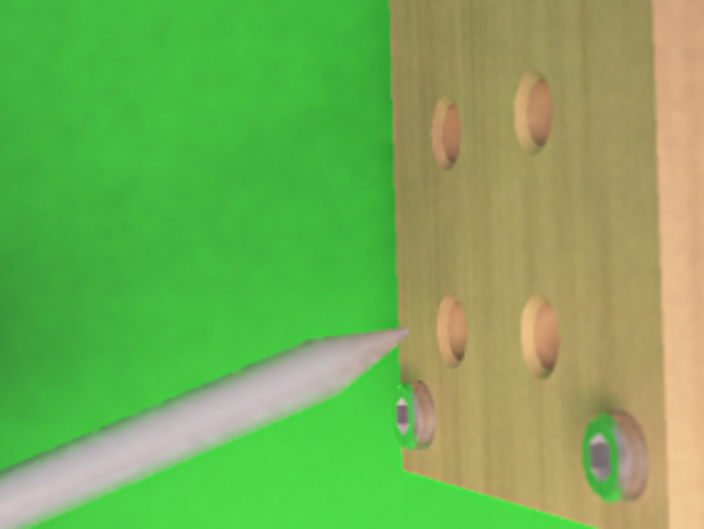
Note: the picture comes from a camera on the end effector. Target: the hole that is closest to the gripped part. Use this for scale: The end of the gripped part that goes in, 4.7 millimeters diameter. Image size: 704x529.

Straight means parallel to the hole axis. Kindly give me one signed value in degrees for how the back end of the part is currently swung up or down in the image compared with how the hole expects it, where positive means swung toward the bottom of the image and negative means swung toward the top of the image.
+21°
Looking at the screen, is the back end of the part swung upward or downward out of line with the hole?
downward
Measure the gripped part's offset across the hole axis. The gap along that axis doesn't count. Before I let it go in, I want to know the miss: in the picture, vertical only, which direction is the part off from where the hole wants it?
Up
